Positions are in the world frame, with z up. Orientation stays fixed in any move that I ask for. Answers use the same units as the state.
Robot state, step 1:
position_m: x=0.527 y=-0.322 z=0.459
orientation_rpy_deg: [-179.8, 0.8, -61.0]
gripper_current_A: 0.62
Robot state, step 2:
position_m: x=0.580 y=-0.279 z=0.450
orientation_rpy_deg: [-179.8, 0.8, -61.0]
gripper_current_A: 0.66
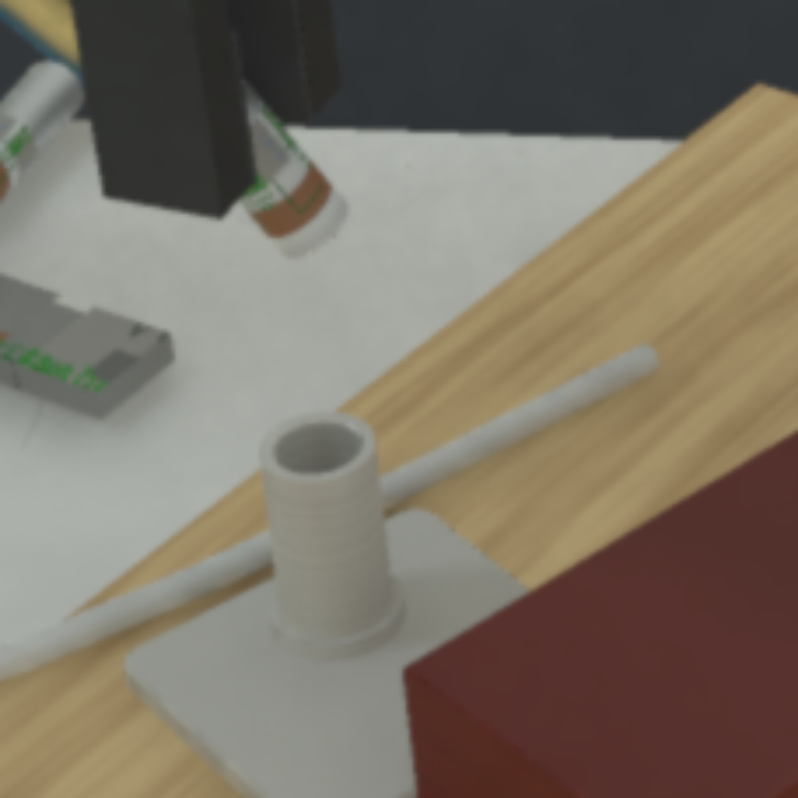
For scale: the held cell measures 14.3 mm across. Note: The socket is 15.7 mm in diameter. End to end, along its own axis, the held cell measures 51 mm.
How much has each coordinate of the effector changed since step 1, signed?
x=0.053 y=0.043 z=-0.009
